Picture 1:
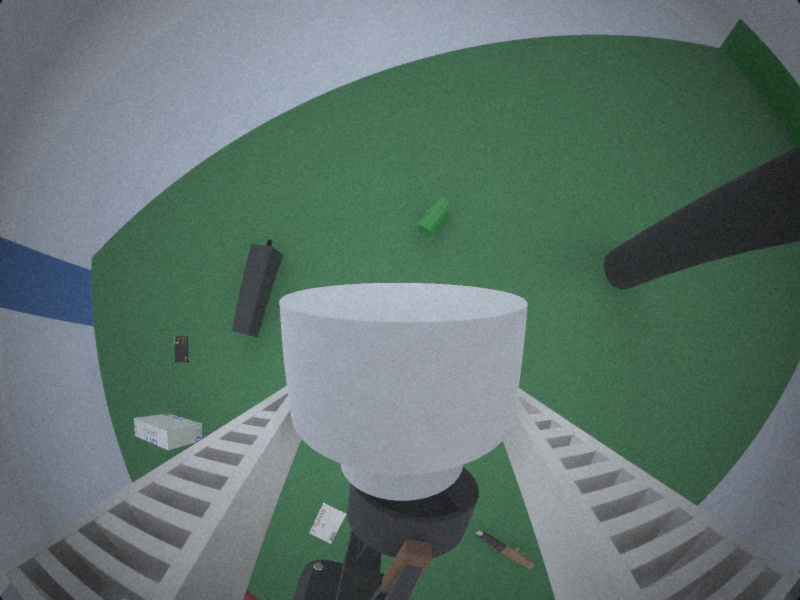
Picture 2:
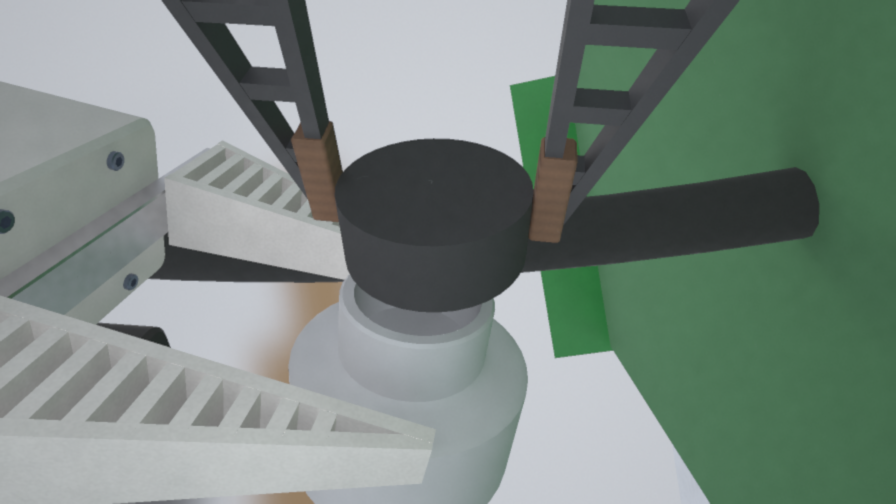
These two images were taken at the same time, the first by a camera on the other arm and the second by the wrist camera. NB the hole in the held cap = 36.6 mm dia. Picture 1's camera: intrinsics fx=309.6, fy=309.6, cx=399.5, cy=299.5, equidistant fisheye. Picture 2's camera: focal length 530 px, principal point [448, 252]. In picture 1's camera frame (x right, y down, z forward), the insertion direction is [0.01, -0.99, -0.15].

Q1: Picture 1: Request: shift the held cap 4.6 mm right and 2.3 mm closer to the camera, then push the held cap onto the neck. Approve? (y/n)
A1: No. That move goes the wrong way. Swing the held cap's back end 9° right and 6° farther from the camera, pivoting on its leading end. Shift the held cap 4.6 mm left and 2.3 mm closer to the camera. Then push it straight on.
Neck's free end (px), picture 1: [401, 460]
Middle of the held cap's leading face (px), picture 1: [416, 479]
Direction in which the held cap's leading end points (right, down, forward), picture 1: [0.16, -0.98, -0.05]
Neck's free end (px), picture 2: [418, 293]
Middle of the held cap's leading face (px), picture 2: [435, 248]
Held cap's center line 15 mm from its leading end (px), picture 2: [434, 193]
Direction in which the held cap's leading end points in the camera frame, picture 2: [0.00, 0.77, 0.64]
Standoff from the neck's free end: 9.9 mm
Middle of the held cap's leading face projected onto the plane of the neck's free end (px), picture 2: [431, 284]
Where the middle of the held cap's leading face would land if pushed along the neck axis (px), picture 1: [417, 455]

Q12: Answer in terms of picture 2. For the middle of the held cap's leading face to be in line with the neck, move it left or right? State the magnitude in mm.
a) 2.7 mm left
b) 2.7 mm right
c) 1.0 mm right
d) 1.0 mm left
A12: a
